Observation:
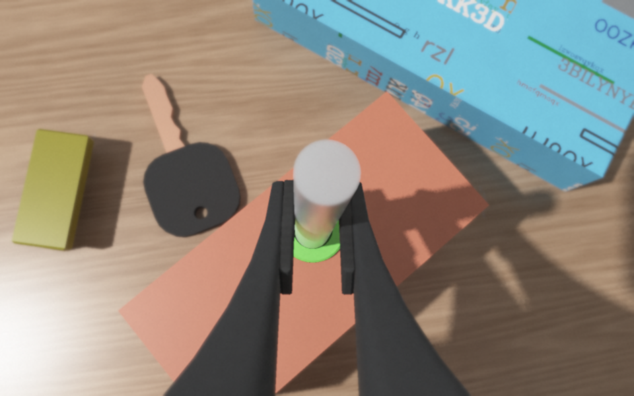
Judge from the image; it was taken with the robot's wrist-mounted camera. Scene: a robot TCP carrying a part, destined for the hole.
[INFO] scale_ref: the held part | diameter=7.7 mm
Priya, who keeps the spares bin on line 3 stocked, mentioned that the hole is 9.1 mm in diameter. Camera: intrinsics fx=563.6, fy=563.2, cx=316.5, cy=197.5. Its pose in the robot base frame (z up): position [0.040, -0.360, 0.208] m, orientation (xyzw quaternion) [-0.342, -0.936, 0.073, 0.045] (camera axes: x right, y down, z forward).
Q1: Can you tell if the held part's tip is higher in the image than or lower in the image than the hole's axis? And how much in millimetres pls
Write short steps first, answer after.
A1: Leading end at [312, 231], hole at [312, 228]
Gap along the axis ≈ 0.2 mm
Pushed straight in, it lands at [312, 231]
Its miss has a component of 2.6 px down in the image
Scale that way ≈ 4.41 px/mm
Offset = 2.6 / 4.41 = 0.6 mm
Answer: 0.6 mm lower
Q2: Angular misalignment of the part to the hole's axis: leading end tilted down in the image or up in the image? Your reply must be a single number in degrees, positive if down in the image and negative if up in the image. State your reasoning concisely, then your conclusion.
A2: Leading end at [312, 231]
50 mm back along its center line: [322, 192]
If it were straight, that would be at [321, 191]
The difference has a component of 0.8 px down in the image
At about 7.13 px/mm, that's 0.8 / 7.13 = 0.1 mm
Its top leans asin(0.1 / 50) = 0° that way
Answer: 0
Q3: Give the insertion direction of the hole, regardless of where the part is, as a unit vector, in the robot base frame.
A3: [0.00, 0.00, -1.00]
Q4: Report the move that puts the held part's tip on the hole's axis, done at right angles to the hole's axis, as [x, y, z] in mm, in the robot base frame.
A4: [-0.5, -0.4, 0.0]
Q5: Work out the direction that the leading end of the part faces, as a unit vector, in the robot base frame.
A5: [0.00, 0.00, -1.00]
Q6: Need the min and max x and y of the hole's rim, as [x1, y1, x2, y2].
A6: [292, 209, 332, 248]
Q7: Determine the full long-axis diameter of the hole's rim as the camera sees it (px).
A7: 40
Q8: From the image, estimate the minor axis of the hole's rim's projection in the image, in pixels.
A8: 40
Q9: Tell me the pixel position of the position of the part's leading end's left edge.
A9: [295, 231]
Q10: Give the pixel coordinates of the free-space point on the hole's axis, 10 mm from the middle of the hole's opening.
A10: [314, 223]
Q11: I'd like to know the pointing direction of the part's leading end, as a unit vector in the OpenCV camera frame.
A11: [-0.04, 0.17, 0.99]
